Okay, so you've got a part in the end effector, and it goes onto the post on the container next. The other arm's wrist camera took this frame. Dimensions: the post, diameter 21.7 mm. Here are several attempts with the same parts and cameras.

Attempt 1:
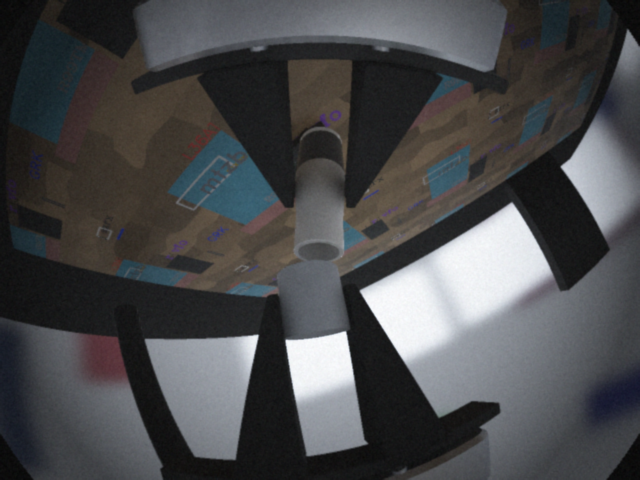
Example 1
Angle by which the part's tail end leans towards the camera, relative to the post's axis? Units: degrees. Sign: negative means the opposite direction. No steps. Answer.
-1
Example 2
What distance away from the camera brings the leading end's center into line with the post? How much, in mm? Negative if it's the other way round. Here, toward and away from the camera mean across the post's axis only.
-1.1
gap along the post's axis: 8.9 mm

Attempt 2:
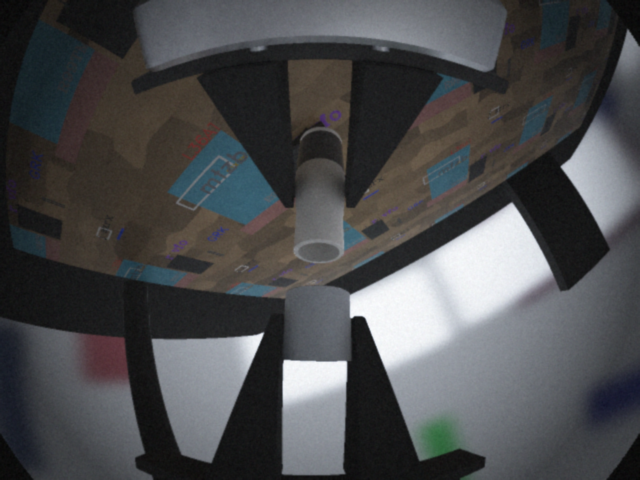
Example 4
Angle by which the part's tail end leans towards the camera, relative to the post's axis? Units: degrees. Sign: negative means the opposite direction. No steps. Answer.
0
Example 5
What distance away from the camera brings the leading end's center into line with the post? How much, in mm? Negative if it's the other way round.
-0.1
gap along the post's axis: 18.8 mm

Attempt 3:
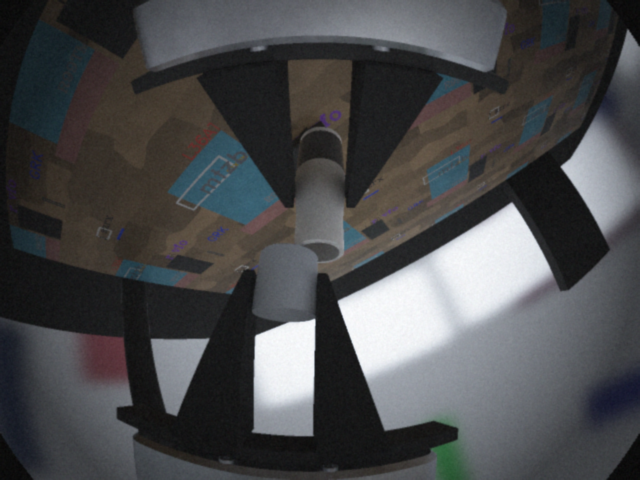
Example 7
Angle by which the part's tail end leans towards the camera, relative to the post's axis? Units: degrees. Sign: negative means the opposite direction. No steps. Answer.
1
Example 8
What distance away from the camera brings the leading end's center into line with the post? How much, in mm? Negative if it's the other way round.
-3.8
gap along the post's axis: 1.2 mm

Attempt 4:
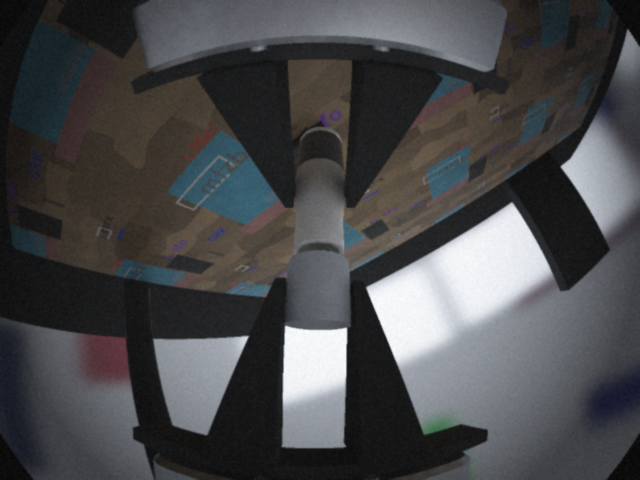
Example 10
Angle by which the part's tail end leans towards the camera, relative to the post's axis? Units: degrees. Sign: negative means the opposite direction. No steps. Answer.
0
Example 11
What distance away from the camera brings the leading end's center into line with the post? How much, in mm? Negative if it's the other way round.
0.0
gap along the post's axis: 5.2 mm

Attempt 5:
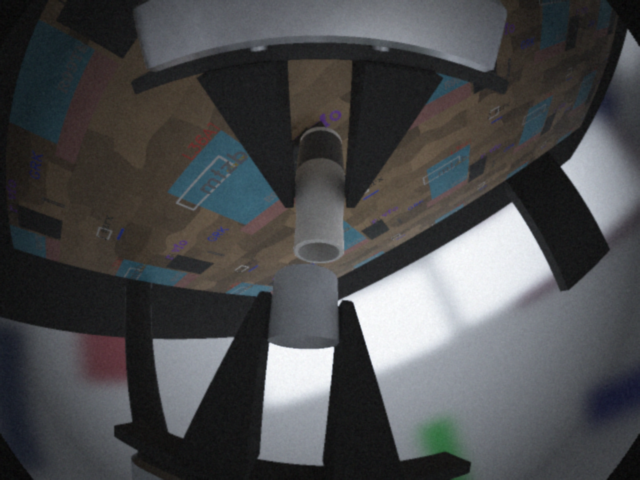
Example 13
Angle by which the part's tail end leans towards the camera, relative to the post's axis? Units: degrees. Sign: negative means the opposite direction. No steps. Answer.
7
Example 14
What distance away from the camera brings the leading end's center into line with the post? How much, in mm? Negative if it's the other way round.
0.6
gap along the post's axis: 12.6 mm

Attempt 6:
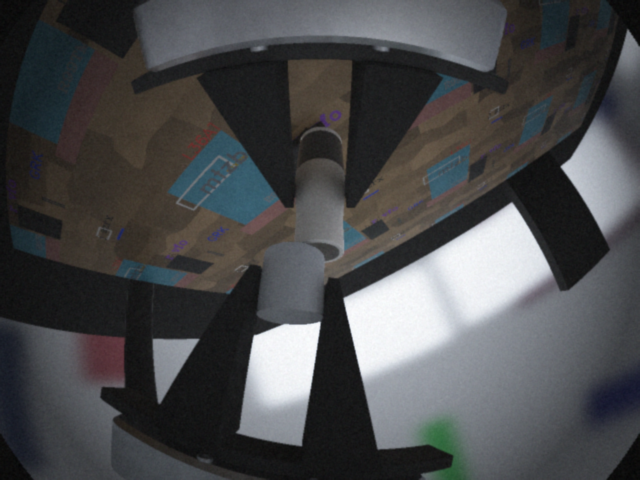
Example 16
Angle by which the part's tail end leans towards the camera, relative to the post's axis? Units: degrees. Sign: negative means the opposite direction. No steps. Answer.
3
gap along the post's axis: 2.7 mm
